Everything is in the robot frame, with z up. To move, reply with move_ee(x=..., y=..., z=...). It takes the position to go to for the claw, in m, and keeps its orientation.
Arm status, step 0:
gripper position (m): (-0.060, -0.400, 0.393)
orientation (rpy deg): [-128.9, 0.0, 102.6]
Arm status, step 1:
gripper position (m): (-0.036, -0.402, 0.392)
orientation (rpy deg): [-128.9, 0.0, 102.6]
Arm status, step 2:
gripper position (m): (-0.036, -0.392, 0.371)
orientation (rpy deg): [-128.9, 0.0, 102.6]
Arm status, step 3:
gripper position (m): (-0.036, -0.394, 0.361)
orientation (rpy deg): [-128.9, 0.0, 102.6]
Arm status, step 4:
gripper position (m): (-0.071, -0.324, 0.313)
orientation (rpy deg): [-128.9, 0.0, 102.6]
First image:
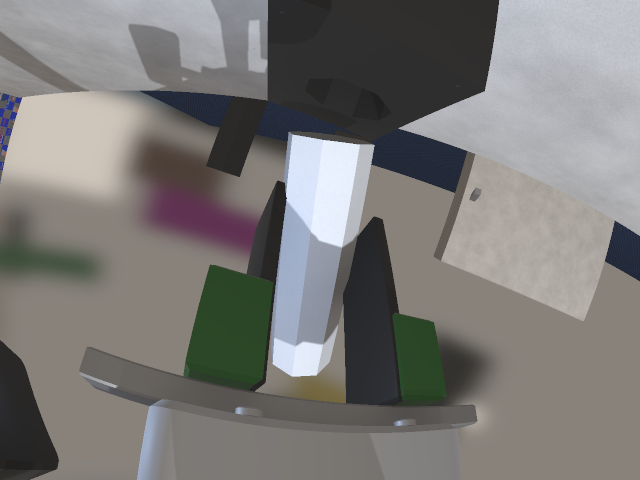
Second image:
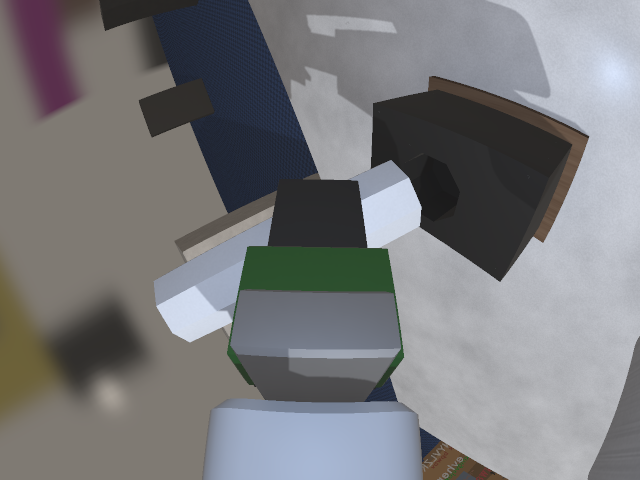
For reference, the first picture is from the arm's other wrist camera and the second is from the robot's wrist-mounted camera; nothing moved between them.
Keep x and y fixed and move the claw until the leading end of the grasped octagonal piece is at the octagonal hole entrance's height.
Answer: move_ee(x=-0.071, y=-0.324, z=0.302)
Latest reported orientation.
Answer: [-128.9, 0.0, 102.6]
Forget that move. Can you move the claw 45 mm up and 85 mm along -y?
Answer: move_ee(x=-0.071, y=-0.409, z=0.358)
